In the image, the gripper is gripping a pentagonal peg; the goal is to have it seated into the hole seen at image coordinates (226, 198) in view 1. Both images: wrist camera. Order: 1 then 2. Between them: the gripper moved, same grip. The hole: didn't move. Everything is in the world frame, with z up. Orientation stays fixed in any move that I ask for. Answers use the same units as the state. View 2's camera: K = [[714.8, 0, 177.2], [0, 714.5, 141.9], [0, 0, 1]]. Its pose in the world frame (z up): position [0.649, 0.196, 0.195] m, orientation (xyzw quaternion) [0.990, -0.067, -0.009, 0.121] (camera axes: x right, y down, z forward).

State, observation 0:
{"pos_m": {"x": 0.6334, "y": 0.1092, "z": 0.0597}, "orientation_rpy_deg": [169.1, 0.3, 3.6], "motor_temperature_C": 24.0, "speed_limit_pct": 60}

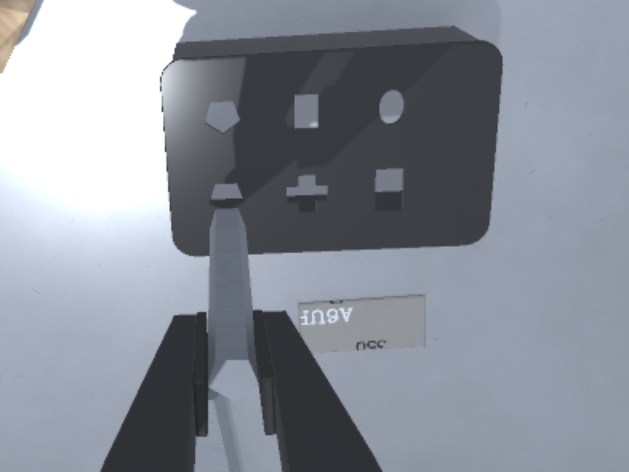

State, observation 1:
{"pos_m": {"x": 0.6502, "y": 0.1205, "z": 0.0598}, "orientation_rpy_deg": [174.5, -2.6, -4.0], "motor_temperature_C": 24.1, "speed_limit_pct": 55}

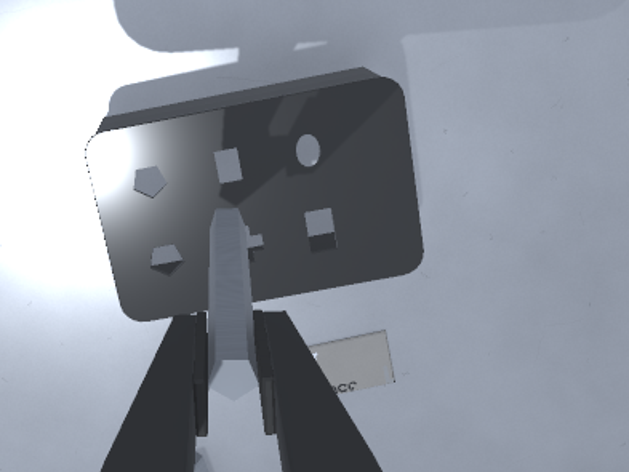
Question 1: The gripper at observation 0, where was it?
{"x": 0.6334, "y": 0.1092, "z": 0.0597}
